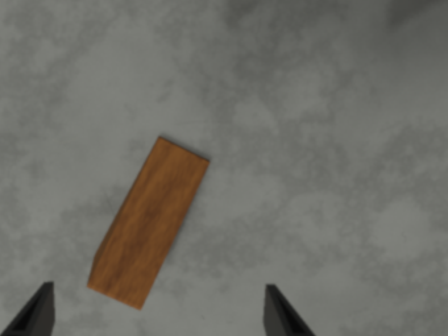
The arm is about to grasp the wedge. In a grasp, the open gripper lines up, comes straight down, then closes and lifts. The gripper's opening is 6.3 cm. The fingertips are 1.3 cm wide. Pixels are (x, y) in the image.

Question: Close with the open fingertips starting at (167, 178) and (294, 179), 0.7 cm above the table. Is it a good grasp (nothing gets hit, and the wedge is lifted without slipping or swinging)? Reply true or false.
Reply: false
